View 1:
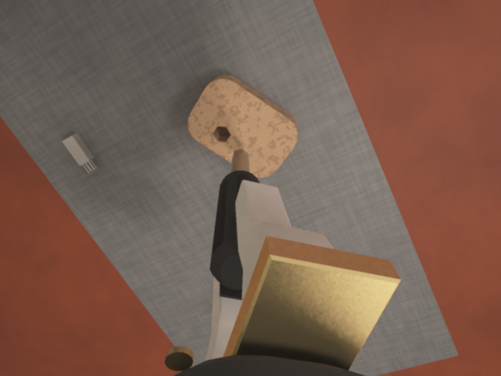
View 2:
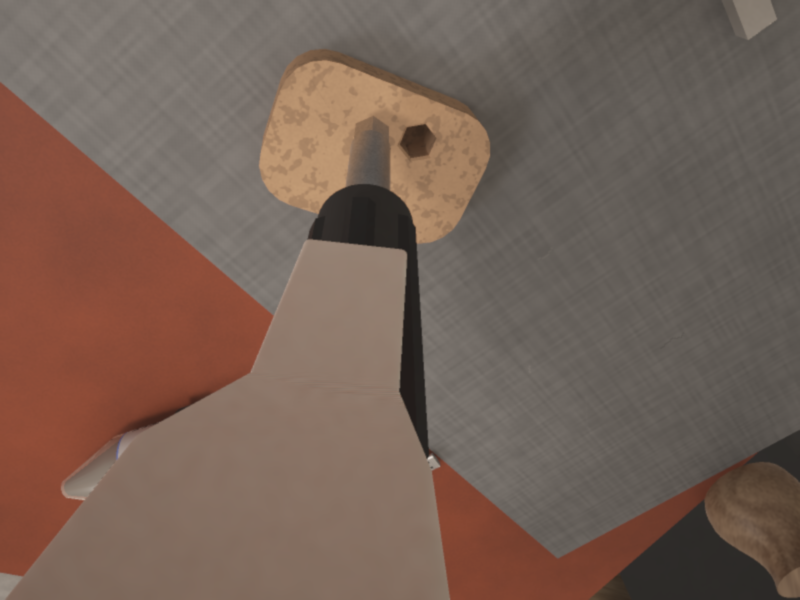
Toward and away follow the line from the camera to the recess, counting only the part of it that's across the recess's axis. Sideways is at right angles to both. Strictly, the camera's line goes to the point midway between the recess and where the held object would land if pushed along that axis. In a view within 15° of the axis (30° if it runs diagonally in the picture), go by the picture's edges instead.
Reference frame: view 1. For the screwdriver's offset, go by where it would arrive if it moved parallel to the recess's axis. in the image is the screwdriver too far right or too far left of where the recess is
too far right

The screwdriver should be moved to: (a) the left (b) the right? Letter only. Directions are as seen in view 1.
a

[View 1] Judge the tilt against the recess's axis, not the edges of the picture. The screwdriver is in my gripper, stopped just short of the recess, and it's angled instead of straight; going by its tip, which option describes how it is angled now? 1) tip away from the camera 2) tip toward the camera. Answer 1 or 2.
1

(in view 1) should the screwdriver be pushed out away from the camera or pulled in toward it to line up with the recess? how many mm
pulled in toward the camera, 3.1 mm

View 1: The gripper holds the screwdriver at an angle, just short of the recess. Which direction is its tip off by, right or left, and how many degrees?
Left, 5.9 degrees

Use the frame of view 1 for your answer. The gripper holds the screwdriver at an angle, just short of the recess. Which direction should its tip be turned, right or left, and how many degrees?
Right, 5.9 degrees

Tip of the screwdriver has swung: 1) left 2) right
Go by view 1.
1

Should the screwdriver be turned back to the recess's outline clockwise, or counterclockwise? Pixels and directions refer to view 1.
clockwise
